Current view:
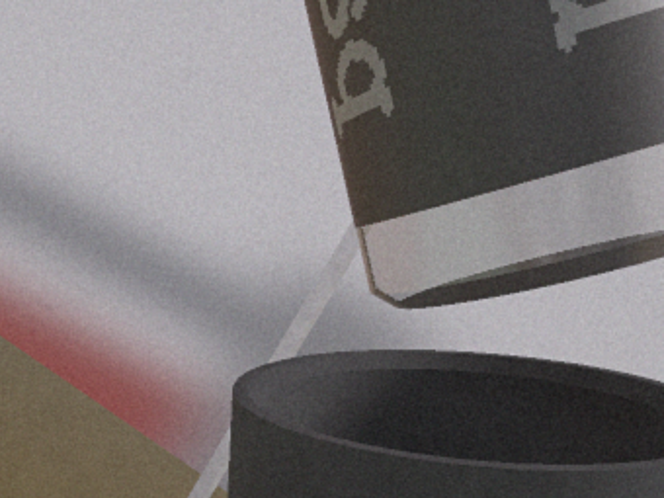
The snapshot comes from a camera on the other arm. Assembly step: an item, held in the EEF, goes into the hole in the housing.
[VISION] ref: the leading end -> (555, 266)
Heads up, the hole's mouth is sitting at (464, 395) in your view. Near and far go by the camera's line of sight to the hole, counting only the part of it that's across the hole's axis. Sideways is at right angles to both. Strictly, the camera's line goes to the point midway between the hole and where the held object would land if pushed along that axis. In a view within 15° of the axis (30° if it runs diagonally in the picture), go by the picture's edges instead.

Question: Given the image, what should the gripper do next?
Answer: Tilt the item's back end 17° to the right, pivoting on its leading end. Move the item 6.1 mm to the left and 7.9 mm toward the viewer. Then slide it straight in.
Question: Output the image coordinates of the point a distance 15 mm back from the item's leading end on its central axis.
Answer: (525, 108)
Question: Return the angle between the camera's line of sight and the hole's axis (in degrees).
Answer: 76°
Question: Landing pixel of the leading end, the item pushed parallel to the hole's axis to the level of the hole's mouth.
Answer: (537, 383)
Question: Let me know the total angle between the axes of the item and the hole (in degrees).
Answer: 17°
